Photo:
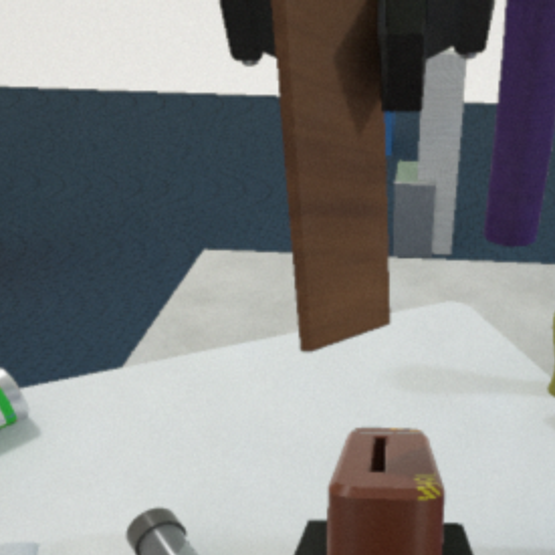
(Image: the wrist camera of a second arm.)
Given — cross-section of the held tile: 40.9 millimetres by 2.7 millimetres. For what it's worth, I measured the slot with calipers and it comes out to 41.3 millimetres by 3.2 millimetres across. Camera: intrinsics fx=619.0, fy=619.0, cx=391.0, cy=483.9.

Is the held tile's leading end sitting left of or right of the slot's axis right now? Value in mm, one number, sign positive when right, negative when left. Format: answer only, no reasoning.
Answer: -7.3
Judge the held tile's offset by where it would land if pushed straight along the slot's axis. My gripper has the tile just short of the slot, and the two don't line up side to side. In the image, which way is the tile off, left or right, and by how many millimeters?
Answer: Left, 7.3 mm
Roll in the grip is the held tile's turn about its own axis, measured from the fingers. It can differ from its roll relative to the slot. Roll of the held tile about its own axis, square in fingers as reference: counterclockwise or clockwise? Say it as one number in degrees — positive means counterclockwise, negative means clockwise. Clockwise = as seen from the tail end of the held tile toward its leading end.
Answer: -23
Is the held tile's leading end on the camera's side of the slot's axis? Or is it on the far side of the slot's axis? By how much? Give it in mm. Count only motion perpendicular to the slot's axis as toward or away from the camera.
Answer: Can't tell exactly from this view: somewhere between 2.0 mm to the camera's side and 9.0 mm to the far side. I'd look again from closer, or from another side.
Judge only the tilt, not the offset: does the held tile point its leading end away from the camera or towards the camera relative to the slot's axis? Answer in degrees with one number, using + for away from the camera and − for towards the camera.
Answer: 7
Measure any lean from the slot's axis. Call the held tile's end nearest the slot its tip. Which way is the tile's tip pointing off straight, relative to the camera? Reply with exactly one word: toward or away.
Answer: away
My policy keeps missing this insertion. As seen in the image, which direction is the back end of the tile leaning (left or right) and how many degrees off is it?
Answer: Left, 3 degrees
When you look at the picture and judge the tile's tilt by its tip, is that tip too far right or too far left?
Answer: The tip is too far right.
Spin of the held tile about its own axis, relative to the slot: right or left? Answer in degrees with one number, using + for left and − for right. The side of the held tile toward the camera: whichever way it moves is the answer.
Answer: 23
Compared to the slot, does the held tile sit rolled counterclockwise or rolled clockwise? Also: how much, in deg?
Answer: Clockwise, 23°
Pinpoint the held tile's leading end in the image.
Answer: (350, 336)
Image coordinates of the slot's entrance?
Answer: (379, 451)
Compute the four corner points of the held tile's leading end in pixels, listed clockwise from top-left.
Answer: (300, 351), (380, 324), (390, 324), (311, 352)
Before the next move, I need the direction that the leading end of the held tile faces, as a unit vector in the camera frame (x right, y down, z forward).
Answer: [0.03, 0.93, 0.38]
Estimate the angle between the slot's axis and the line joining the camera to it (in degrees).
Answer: 78°
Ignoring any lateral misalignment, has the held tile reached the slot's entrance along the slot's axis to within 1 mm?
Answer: No
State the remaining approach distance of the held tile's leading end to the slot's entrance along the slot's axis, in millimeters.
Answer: 26.6 mm
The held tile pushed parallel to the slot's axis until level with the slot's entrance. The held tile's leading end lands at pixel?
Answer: (349, 447)
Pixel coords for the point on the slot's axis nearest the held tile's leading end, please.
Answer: (381, 338)
